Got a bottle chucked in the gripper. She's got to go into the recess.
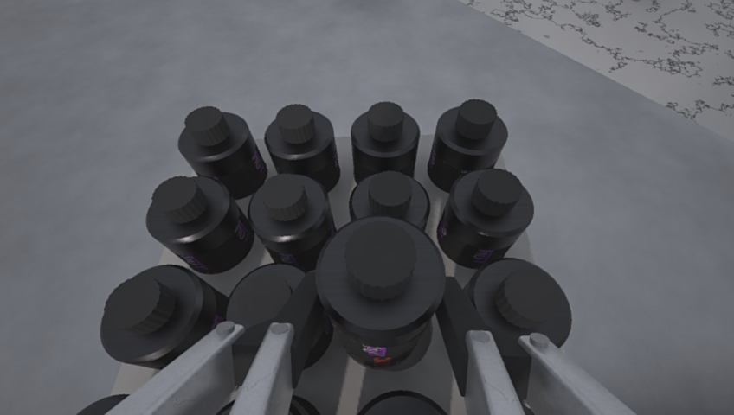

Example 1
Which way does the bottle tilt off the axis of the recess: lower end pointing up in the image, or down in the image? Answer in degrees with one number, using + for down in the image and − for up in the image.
0.8
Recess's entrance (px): (391, 325)
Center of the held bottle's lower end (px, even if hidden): (378, 325)
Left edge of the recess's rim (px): (351, 326)
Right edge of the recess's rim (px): (432, 325)
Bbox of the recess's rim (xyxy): [351, 286, 432, 371]
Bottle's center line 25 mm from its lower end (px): (379, 313)
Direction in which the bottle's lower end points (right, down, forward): [0.03, 0.55, 0.84]
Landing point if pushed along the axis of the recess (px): (378, 326)
